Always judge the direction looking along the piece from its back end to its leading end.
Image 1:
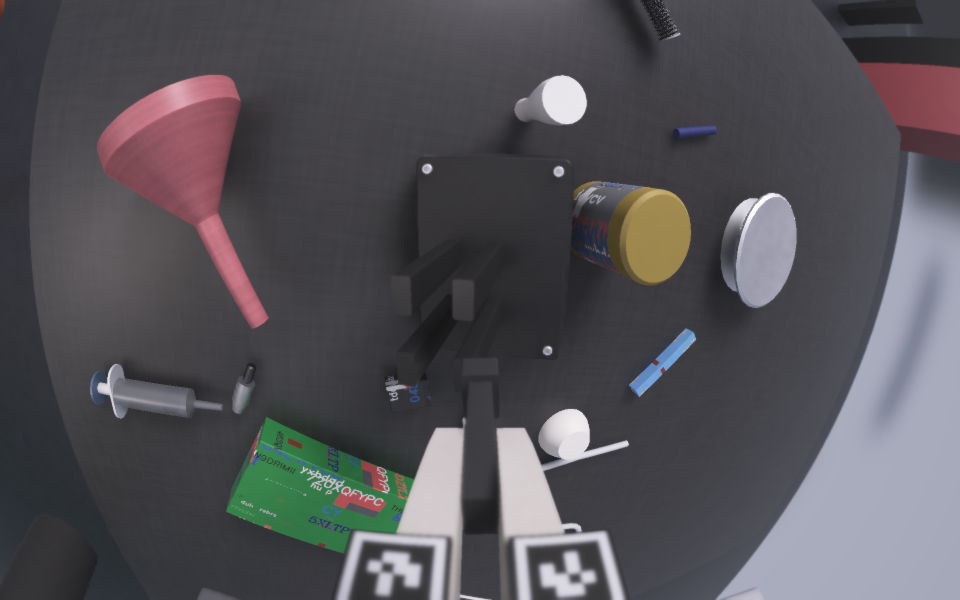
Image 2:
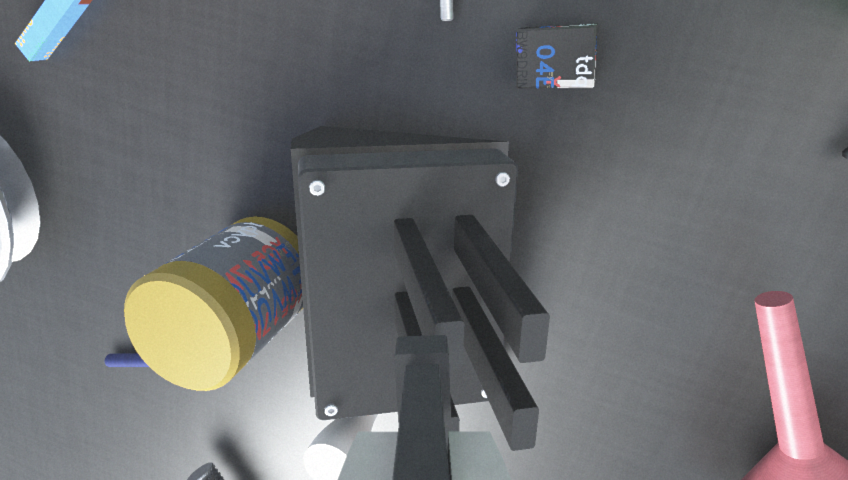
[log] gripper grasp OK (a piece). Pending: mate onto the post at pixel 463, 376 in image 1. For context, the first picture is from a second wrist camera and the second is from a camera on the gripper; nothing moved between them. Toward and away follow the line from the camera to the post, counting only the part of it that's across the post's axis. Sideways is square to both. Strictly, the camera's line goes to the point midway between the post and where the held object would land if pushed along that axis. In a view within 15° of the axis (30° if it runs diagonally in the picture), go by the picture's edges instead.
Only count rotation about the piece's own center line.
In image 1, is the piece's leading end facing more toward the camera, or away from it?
Away
